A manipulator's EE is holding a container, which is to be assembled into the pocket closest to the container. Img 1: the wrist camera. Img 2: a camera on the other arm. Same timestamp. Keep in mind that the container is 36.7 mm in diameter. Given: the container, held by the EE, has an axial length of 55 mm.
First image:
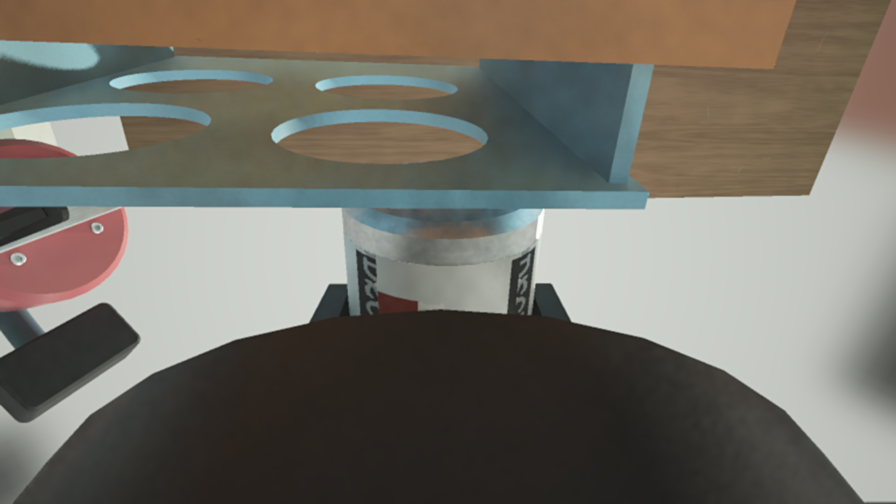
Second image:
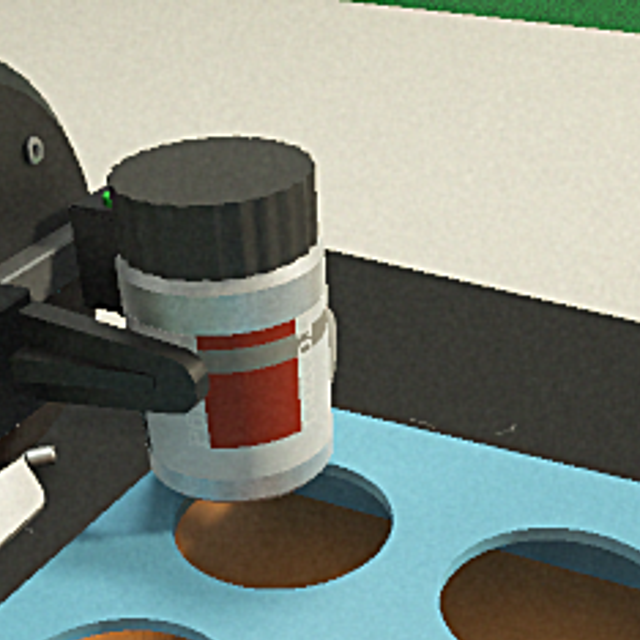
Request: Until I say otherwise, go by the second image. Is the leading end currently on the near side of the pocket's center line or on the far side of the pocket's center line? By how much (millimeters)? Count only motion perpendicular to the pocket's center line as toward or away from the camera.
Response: Far side, 17.9 mm
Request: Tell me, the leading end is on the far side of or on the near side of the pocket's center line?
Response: Far side
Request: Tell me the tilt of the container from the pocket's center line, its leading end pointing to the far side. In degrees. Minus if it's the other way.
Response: -1
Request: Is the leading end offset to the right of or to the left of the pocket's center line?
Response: Left
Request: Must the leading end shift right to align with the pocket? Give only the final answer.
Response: Yes
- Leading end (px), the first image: [443, 186]
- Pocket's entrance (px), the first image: [382, 145]
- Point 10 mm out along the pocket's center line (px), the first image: [383, 191]
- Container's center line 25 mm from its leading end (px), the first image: [440, 302]
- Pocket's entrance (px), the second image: [282, 519]
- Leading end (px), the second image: [242, 458]
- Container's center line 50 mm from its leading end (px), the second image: [214, 202]
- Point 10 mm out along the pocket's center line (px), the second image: [279, 475]
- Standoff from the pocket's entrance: 2.9 mm
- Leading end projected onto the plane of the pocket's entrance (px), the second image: [243, 470]
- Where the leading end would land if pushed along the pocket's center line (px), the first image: [443, 170]
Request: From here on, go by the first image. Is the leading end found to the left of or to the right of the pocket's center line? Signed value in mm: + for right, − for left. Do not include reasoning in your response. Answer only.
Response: 11.6
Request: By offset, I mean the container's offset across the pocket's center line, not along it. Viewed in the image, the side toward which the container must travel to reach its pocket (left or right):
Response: Left
